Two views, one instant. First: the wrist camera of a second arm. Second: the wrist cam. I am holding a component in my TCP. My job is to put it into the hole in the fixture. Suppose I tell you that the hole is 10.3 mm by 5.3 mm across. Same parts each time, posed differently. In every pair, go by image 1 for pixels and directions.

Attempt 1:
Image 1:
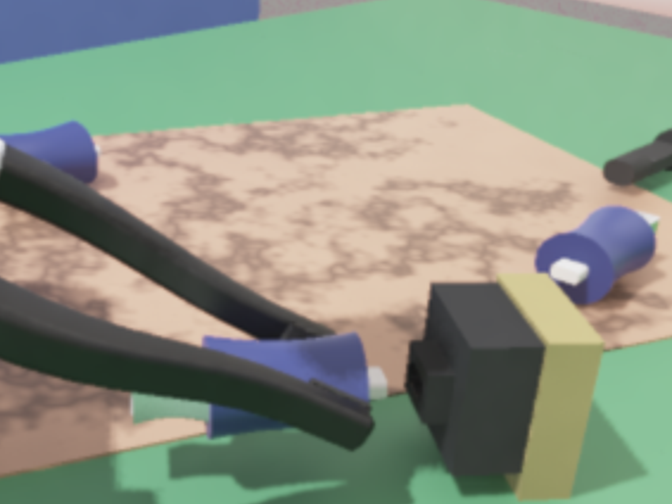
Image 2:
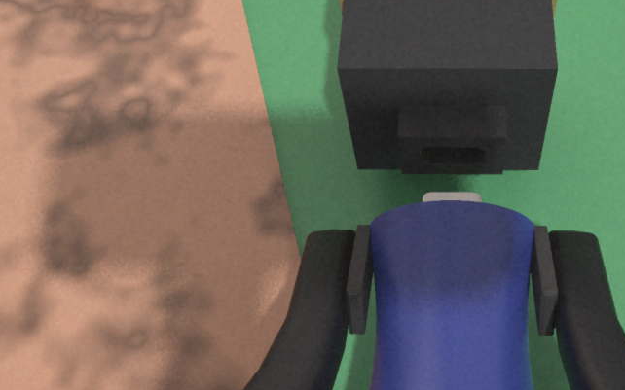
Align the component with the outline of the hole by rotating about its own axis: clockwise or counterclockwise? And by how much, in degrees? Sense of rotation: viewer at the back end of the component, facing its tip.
0°

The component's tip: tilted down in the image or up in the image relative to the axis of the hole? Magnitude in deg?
0°

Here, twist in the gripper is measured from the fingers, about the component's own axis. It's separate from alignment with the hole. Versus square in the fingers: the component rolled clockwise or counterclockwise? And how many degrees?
0°

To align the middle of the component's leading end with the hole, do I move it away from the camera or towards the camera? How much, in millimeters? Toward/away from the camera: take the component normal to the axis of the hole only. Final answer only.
0.0 mm

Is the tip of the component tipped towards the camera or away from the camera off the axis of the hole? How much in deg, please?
0°

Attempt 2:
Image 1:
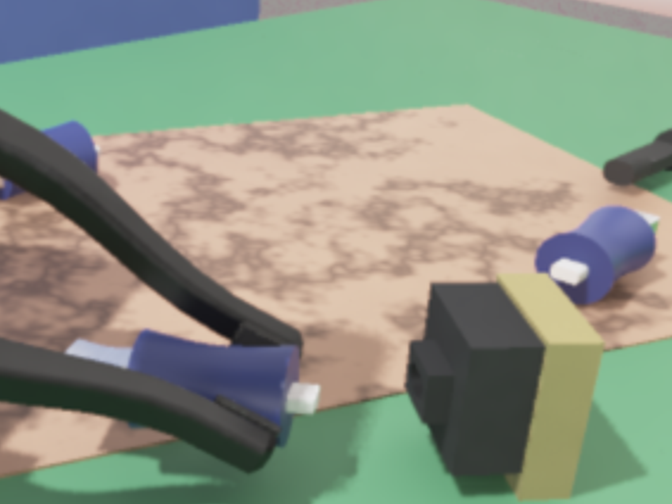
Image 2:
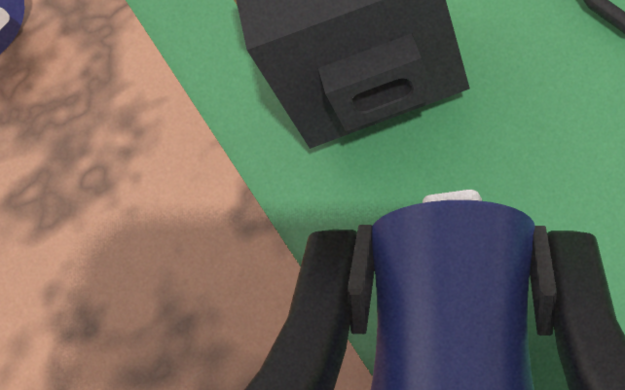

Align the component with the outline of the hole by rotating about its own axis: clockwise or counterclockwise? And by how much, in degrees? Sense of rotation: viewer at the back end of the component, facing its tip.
7° clockwise

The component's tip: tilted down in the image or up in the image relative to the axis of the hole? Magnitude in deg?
9° down

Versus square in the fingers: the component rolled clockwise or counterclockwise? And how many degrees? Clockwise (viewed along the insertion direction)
17° counterclockwise

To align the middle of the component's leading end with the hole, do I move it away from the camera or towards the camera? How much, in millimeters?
3.9 mm away

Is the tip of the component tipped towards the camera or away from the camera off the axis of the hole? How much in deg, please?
16° towards

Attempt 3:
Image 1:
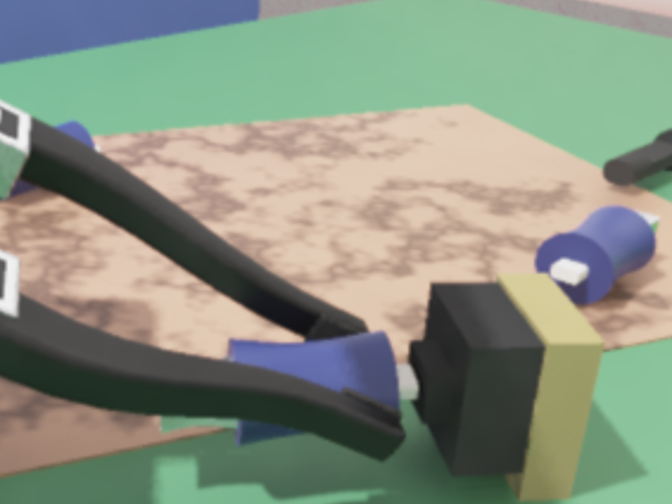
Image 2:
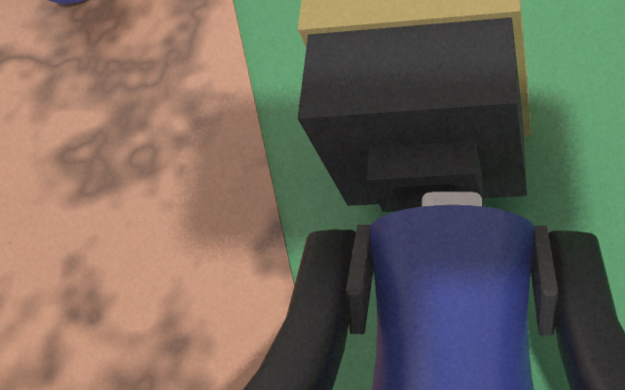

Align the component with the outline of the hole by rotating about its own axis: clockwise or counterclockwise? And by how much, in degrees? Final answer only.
8° counterclockwise

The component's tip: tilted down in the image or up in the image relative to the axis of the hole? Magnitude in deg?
2° up

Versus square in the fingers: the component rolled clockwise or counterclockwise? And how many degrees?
0°

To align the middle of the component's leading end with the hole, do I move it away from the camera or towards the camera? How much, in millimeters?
5.0 mm away

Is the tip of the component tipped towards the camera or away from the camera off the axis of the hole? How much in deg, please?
1° towards
